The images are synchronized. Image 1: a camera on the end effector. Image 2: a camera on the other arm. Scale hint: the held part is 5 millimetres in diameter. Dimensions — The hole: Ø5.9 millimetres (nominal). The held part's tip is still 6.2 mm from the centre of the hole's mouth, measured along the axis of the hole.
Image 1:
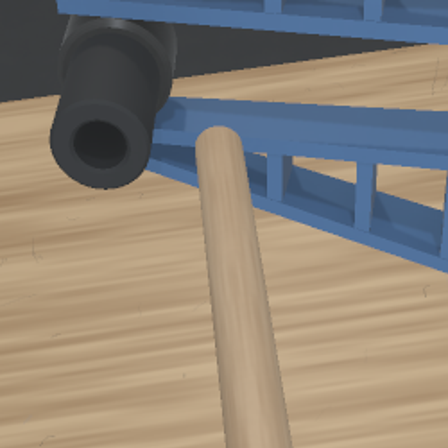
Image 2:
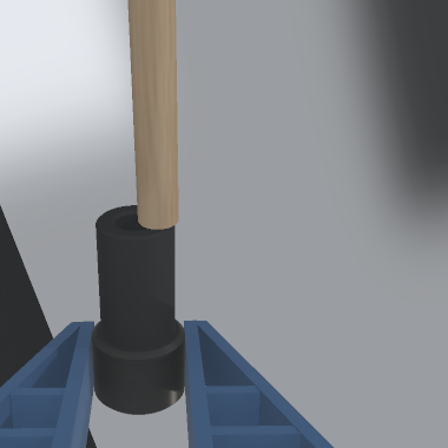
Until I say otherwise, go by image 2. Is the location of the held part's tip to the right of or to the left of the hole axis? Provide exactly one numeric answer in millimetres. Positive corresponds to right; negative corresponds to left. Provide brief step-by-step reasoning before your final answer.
Tip at [158, 219], hole at [135, 220]
Gap along the axis ≈ 6.2 mm
Pushed straight in, it lands at [158, 264]
Its miss has a component of 22.6 px right
Scale that way ≈ 7.54 px/mm
Offset = 22.6 / 7.54 = 3.0 mm
Answer: 3.0
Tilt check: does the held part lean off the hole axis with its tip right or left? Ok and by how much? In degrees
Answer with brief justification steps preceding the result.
Tip at [158, 219]
20 mm back along its center line: [153, 57]
If it were straight, that would be at [156, 52]
The difference has a component of 3.3 px left
At about 9.14 px/mm, that's 3.3 / 9.14 = 0.4 mm
Its back end leans asin(0.4 / 20) = 1° that way, so its tip points right
Answer: 1 degree right
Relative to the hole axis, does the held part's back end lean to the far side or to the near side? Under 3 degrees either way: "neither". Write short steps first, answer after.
Tip at [158, 219]
20 mm back along its center line: [153, 57]
If it were straight, that would be at [156, 52]
The difference has a component of 4.2 px to the near side
At about 2.37 px/mm, that's 4.2 / 2.37 = 1.8 mm
Its back end leans asin(1.8 / 20) = 5° that way, so its tip points to the far side
Answer: Near side
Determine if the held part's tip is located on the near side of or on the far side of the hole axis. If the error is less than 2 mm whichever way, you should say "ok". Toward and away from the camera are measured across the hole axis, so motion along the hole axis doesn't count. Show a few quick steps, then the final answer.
Image 2: tip at [158, 219], hole at [135, 220]
Image 1: tip at [218, 147], hole at [99, 147]
Let g be the gap along the axis, d the offset away from image 2's camera, and s the offset to the right in image 2
s ≈ 3.0 mm
In image 2 it looks 0.1 mm out along the axis: 0.91 g + 0.42 d - 0.01 s = 0.1
In image 1 it looks 11.9 mm across the axis (right is positive): -0.95 d - 0.31 s = 11.9
Solving: g = 6.4 mm, d = -13.5 mm
Answer: Near side
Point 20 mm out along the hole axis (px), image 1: [78, 247]
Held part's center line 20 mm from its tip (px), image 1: [233, 255]
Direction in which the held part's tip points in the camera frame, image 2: [0.03, 0.80, 0.60]
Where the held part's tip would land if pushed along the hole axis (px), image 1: [219, 120]
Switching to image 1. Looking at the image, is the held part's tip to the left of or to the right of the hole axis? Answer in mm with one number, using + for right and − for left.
12.5
